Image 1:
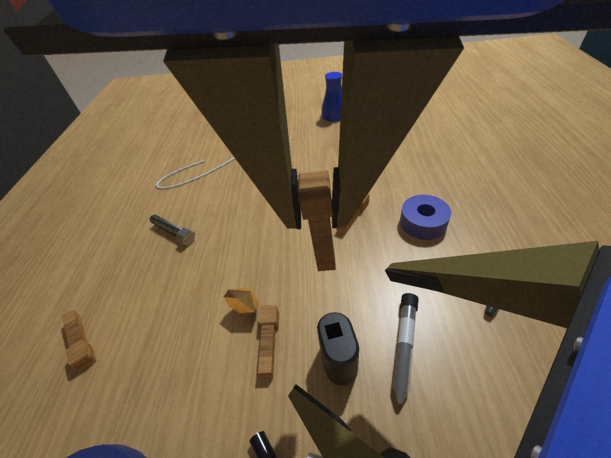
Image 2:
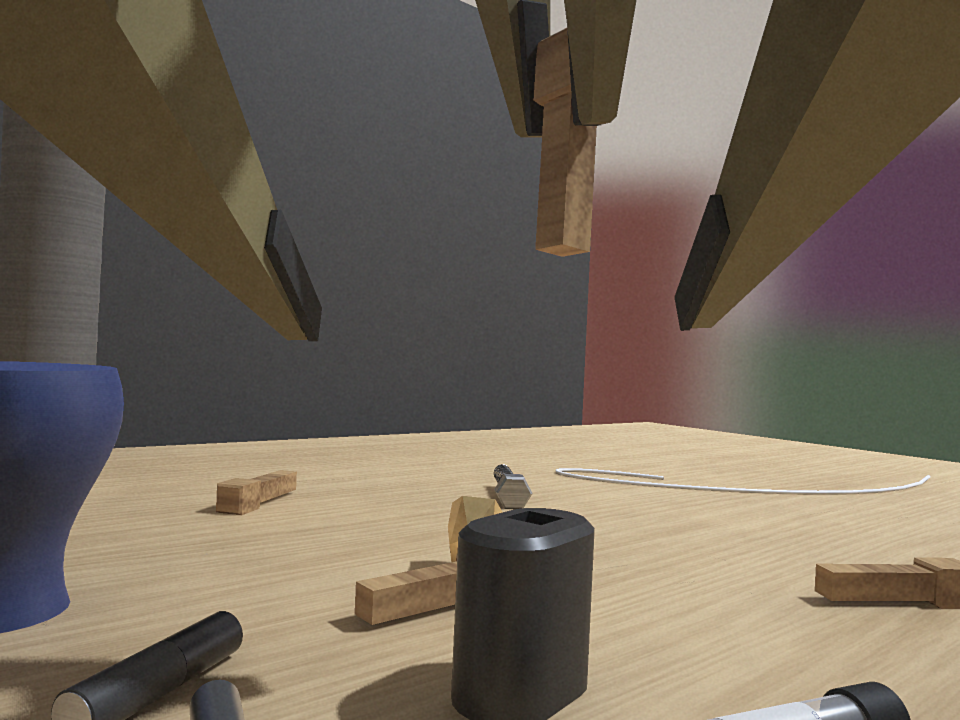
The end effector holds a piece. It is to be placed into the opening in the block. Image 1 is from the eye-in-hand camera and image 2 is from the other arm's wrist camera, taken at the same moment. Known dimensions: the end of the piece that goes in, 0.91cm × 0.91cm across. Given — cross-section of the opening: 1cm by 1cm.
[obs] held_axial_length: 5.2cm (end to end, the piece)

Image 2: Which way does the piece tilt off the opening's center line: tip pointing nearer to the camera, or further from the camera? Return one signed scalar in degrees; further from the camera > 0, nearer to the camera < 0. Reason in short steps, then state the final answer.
If it were straight, the piece would be seen about 98° from end-on
It's seen about 103° from end-on
Its top leans 103 - 98 = 5° further from the camera, so its tip points nearer to the camera
Final answer: -5
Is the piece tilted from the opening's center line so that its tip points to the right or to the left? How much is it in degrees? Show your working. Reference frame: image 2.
Tip at (562, 250)
30 mm back along its center line: (569, 127)
If it were straight, that would be at (568, 123)
The difference has a component of 1.4 px to the right
At about 4.22 px/mm, that's 1.4 / 4.22 = 0.3 mm
Its top leans asin(0.3 / 30) = 1° that way, so its tip points to the left
Final answer: Left, 1°
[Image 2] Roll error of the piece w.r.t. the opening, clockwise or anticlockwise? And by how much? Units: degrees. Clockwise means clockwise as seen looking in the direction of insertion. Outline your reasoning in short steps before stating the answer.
Across its tip, its midline runs from (548, 246) to (575, 254)
Matched to the opening, that would run from (552, 246) to (572, 254)
So it's rolled about 13° clockwise
Final answer: Clockwise, 13°
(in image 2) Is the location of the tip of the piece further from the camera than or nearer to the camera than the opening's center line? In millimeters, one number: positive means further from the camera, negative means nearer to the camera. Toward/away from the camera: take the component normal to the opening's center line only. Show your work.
Image 2: tip at (562, 250), opening at (534, 517)
Image 1: tip at (326, 263), opening at (333, 330)
Let g be the gap along the axis, d the offset away from image 2's camera, and s the offset to the right in image 2
s ≈ 3.6 mm
In image 2 it looks 62.1 mm out along the axis: 0.97 g + 0.23 d = 62.1
In image 1 it looks -1.3 mm across the axis (right is positive): -0.7 d + 0.71 s = -1.3
Solving: g = 62.7 mm, d = 5.5 mm
Final answer: 5.5
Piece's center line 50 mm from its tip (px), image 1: (313, 183)
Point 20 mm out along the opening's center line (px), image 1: (332, 315)
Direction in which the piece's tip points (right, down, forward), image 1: [0.14, 0.71, 0.69]
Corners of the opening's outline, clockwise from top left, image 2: (504, 517), (528, 510), (564, 518), (541, 525)
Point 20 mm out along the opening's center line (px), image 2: (538, 431)
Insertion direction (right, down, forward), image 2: [-0.05, 1.00, 0.01]
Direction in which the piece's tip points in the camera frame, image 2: [-0.07, 1.00, -0.08]
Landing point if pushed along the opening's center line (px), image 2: (550, 513)
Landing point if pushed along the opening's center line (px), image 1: (331, 321)
